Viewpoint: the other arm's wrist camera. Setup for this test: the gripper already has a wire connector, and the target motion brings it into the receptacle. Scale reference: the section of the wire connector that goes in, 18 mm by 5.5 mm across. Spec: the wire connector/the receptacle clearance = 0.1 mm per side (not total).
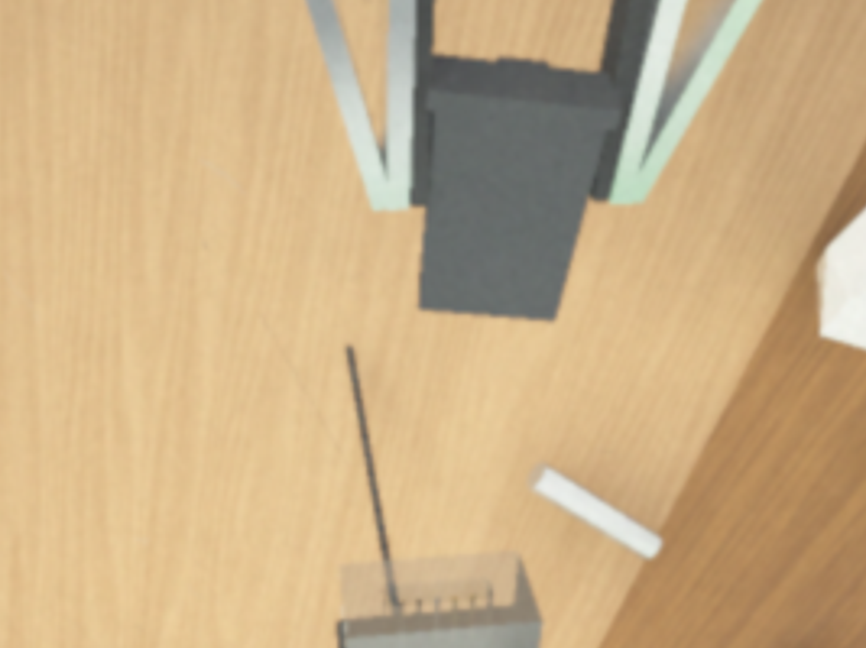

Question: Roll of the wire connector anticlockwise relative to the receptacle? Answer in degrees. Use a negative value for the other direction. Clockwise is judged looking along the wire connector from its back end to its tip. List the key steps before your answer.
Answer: Across its tip, its midline runs from x=417, y=296 to x=555, y=308
Matched to the receptacle, that would run from x=418, y=303 to x=554, y=301
So it's rolled about 8° clockwise
So: -8

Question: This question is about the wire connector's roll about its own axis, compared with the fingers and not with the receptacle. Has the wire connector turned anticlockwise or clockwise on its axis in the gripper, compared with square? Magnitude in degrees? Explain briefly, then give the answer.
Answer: Across its tip, its midline runs from x=417, y=296 to x=555, y=308
Square in the fingers, that would run from x=418, y=303 to x=554, y=300
So it's rolled about 8° clockwise
So: clockwise, 8°

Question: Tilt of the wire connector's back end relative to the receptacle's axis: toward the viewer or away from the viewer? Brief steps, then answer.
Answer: If it were straight, the wire connector would be seen about 68° from end-on
It's seen about 48° from end-on
Its back end leans 68 - 48 = 20° toward the viewer, so its tip points away from the viewer
So: toward

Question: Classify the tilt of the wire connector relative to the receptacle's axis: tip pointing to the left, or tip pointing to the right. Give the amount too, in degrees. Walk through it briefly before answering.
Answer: Tip at x=487, y=302
20 mm back along its center line: x=511, y=158
If it were straight, that would be at x=496, y=126
The difference has a component of 15.4 px to the right
At about 8.96 px/mm, that's 15.4 / 8.96 = 1.7 mm
Its back end leans asin(1.7 / 20) = 5° that way, so its tip points to the left
So: left, 5°

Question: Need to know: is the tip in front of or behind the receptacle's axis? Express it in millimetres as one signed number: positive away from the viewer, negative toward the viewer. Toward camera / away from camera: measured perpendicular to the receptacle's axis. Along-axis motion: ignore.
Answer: +0.6

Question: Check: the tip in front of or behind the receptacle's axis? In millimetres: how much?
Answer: behind, 0.6 mm
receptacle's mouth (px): x=437, y=591
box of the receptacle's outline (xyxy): [381, 576, 494, 607]
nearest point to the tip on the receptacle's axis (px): x=441, y=302
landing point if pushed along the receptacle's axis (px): x=472, y=590
